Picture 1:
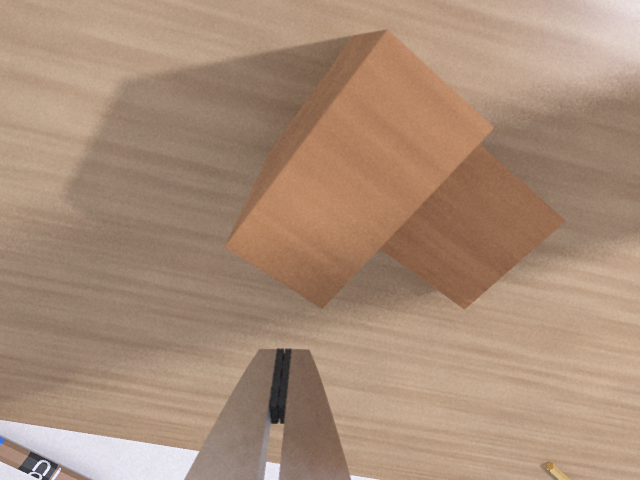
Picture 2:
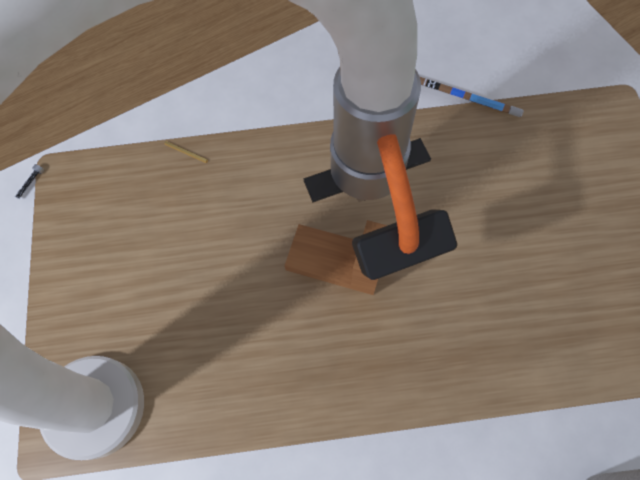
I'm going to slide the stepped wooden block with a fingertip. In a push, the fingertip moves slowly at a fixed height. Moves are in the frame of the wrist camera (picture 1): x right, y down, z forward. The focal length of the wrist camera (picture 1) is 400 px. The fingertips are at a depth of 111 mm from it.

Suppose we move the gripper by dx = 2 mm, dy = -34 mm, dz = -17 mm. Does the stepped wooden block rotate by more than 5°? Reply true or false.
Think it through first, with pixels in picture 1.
The push goes from (284, 356) to (287, 233).
In picture 1, it goes mostly up.
The center of mass is at (385, 172). Projected to the push's height, it's at (403, 210).
The push's line passes left of the center of mass.
Pushing up, left of the center of mass, turns it clockwise.
Answer: true

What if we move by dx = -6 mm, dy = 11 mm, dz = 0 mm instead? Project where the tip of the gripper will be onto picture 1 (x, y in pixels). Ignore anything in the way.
(262, 396)

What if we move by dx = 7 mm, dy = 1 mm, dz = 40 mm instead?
(313, 326)

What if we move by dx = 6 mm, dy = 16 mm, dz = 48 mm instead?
(311, 362)

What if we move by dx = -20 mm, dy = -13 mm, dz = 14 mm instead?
(223, 300)
